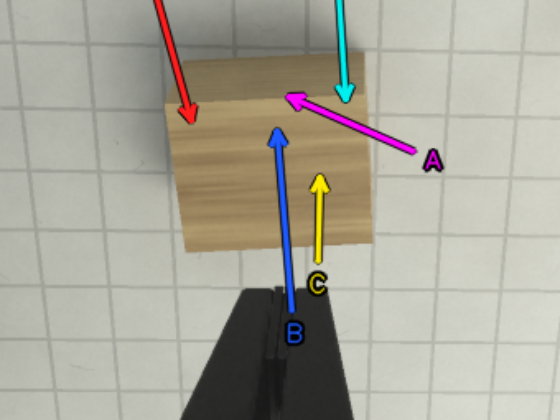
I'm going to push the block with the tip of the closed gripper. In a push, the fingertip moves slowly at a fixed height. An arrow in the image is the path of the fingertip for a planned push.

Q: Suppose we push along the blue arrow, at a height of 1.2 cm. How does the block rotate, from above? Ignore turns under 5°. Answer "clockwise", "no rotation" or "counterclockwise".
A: no rotation
